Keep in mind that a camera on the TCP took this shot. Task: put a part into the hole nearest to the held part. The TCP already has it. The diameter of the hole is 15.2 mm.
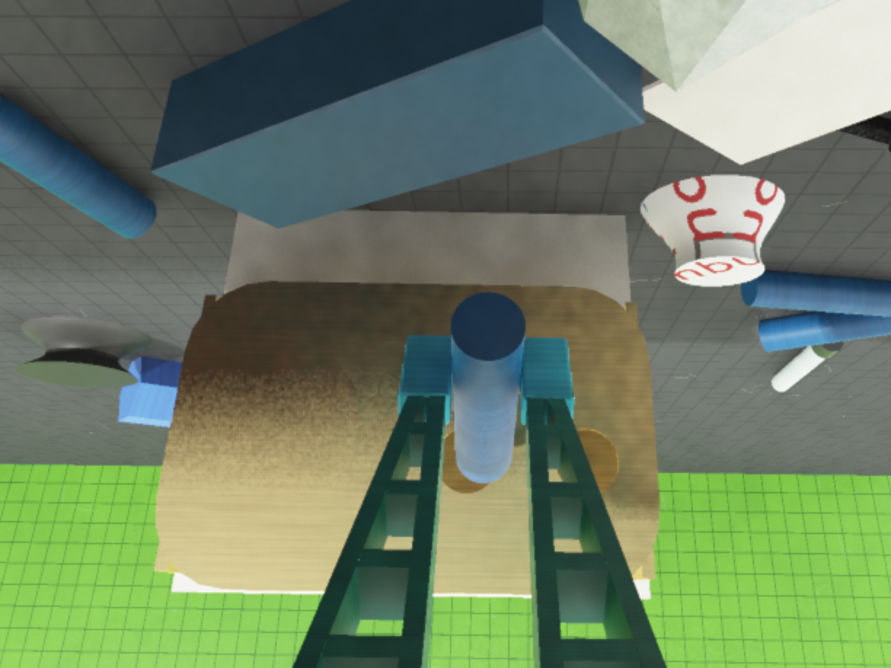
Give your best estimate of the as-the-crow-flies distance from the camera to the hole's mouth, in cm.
22.0 cm

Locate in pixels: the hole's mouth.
[467, 459]

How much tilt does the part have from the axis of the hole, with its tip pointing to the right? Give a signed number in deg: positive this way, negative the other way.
-1

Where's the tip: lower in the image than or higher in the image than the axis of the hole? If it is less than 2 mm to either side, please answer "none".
none

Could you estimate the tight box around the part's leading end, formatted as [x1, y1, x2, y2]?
[455, 426, 511, 483]

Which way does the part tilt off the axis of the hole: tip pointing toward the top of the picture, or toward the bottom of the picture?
down

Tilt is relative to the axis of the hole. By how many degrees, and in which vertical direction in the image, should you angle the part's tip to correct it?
11° up

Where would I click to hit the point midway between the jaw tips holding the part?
[486, 349]

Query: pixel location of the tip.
[483, 454]

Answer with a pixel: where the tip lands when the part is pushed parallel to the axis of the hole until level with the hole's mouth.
[483, 460]

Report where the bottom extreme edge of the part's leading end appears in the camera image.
[483, 483]

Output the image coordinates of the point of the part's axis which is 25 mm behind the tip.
[485, 412]

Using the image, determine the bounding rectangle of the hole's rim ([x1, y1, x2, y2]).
[435, 426, 498, 493]
